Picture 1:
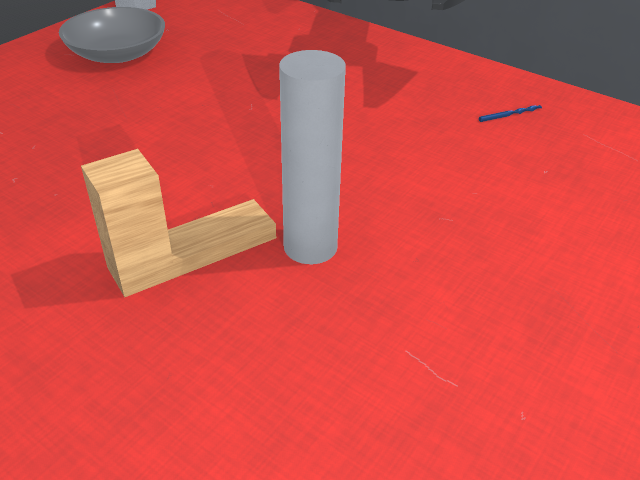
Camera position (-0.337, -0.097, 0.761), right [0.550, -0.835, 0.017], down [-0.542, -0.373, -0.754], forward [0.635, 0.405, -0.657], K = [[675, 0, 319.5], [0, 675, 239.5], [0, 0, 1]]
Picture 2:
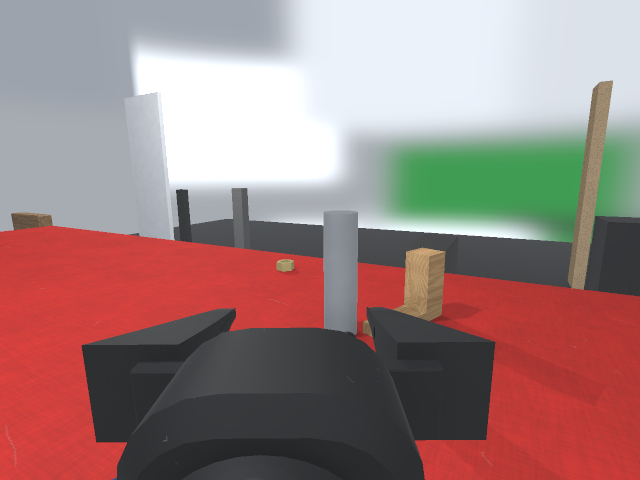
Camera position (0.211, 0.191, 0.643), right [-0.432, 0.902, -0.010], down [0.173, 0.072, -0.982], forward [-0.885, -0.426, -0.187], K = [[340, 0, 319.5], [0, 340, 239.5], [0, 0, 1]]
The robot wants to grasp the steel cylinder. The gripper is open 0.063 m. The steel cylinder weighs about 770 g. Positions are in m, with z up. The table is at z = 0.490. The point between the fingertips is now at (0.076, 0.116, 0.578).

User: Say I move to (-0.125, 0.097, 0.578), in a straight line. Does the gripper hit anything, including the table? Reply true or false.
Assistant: true
